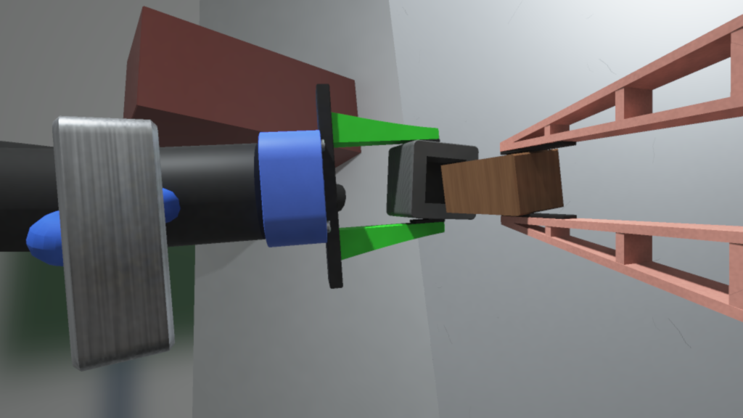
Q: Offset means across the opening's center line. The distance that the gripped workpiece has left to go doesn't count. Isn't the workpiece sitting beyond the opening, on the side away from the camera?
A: Yes

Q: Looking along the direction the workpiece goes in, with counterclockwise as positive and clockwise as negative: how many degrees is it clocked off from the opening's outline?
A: 11°

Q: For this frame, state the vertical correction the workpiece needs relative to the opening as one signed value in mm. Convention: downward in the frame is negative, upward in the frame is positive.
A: +3 mm

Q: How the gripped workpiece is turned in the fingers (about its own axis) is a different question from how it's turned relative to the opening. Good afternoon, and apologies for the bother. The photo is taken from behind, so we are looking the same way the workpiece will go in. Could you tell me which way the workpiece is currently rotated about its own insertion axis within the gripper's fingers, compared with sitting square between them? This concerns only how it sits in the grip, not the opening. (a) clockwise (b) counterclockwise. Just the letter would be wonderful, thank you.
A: b

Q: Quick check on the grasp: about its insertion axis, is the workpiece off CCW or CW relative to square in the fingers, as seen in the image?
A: CCW
